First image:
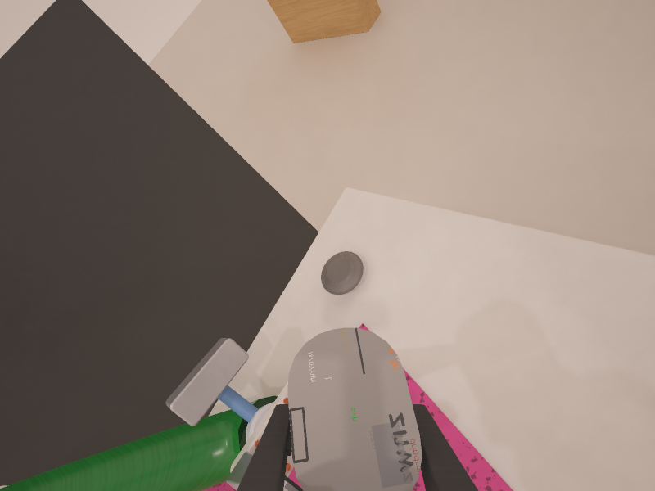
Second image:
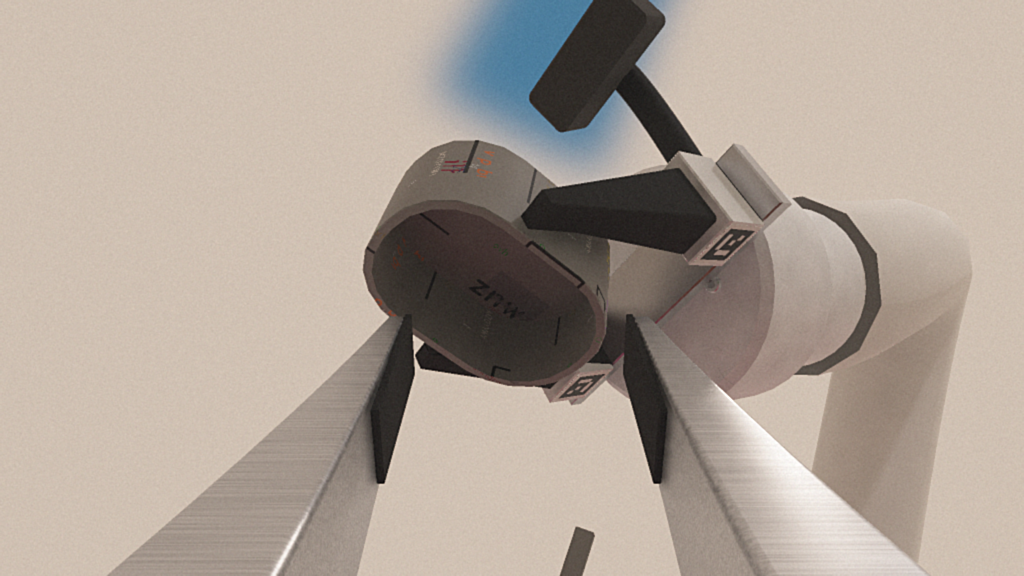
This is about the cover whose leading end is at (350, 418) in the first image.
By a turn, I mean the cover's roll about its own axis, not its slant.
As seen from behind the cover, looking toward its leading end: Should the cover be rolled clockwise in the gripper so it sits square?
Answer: yes
